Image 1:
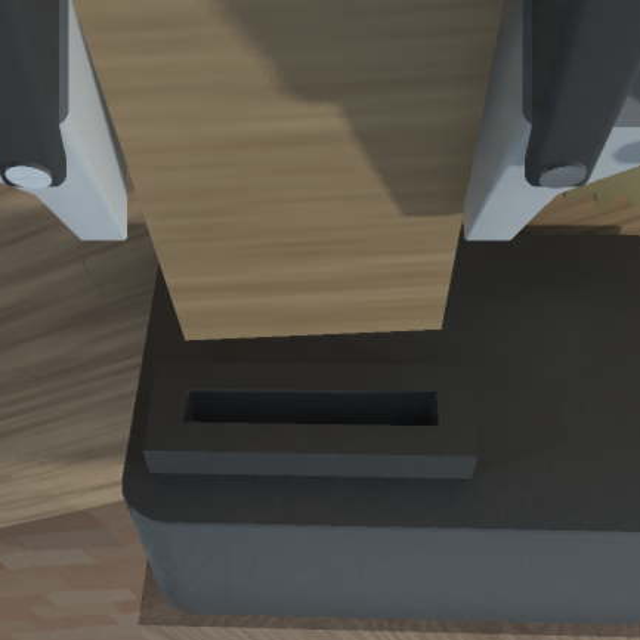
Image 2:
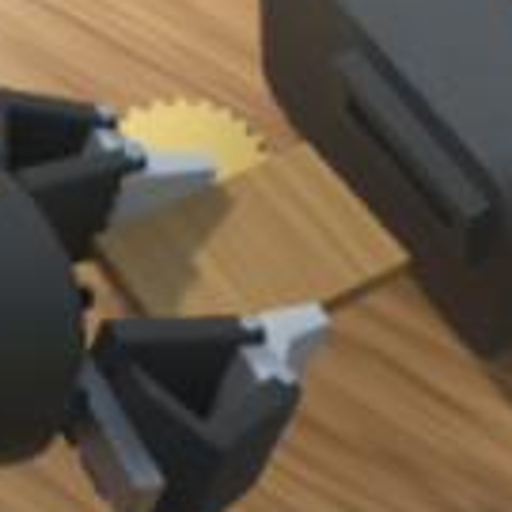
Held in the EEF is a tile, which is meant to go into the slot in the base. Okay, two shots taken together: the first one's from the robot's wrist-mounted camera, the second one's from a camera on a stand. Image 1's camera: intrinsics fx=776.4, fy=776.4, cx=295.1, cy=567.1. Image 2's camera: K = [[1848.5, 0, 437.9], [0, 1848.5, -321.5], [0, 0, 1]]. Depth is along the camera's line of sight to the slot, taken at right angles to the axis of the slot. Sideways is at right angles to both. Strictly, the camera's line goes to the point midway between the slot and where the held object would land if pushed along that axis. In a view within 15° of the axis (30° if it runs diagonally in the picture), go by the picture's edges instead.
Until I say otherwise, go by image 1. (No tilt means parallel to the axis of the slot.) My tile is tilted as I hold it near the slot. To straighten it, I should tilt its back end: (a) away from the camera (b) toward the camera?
a

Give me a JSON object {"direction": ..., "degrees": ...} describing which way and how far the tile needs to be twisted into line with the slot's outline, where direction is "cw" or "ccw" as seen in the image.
{"direction": "cw", "degrees": 2}

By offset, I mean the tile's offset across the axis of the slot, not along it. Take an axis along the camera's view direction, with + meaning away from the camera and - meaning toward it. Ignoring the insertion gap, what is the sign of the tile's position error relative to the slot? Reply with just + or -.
+

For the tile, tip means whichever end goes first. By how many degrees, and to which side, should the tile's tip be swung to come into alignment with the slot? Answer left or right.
2 degrees, left

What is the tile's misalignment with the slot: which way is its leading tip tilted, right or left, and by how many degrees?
Right, 2 degrees

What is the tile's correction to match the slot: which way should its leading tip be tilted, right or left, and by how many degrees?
Left, 2 degrees
